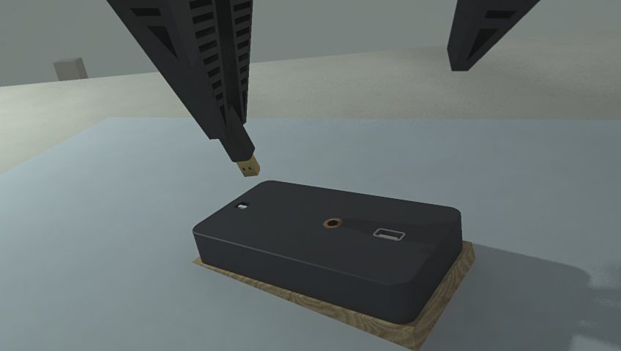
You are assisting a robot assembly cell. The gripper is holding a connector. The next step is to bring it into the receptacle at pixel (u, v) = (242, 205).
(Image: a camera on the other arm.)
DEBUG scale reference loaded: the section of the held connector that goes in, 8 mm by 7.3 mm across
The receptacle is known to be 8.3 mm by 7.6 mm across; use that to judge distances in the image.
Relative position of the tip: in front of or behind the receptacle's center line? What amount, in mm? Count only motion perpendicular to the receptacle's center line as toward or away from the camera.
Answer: In front, 26 mm
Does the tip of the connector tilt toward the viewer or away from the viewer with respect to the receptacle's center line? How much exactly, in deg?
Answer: Away, 14.4 degrees
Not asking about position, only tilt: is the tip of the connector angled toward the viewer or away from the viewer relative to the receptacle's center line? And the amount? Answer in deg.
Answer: Away, 14.4 degrees
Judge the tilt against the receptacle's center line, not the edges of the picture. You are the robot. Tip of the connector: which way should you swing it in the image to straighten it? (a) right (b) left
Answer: b
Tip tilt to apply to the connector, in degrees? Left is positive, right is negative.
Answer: +13.4°
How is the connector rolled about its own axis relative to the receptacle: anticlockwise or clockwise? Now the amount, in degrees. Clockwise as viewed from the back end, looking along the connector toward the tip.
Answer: Unclear from this view: somewhere between 3.0 degrees anticlockwise and 34.0 degrees anticlockwise. A closer look or another angle would help.
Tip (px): (253, 171)
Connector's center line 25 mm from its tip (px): (232, 135)
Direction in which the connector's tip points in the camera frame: [0.33, 0.71, 0.63]
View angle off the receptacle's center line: 65.0 degrees
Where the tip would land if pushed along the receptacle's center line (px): (264, 219)
